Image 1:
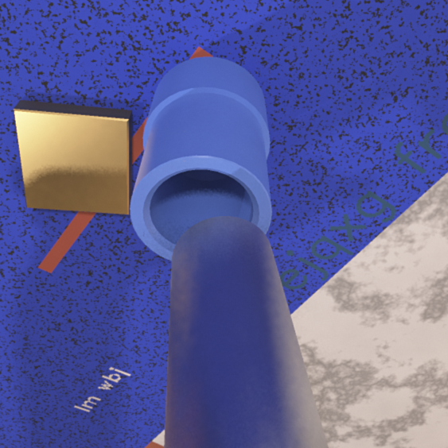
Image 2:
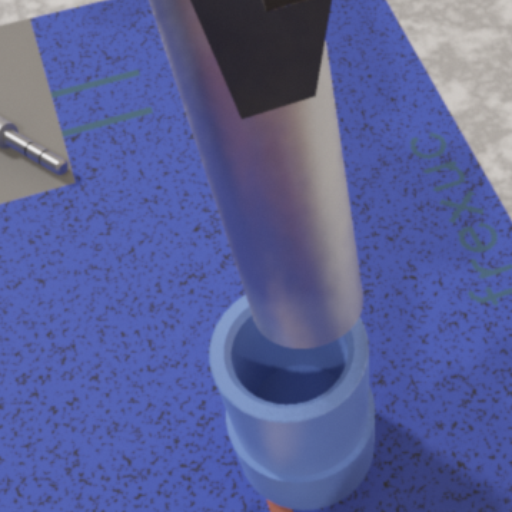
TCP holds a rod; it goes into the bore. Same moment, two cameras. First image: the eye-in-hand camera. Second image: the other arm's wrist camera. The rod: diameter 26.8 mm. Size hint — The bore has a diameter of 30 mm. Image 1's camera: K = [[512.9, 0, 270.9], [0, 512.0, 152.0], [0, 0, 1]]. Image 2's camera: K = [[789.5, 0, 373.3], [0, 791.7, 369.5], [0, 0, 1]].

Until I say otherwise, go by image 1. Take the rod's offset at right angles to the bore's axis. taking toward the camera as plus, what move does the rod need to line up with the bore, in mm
+2.3 mm
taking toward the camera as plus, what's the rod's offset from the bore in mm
-2.3 mm
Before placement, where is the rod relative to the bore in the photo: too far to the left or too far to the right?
It's too far to the right.
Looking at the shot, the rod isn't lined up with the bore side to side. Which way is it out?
Right
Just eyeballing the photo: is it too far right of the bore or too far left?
It's too far right.
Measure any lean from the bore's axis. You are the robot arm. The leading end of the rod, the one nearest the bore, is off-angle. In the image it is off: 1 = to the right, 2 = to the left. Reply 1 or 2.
2
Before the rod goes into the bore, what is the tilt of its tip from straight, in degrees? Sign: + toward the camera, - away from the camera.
-10°
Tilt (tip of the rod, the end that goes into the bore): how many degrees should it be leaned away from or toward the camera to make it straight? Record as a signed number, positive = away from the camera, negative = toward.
-10°
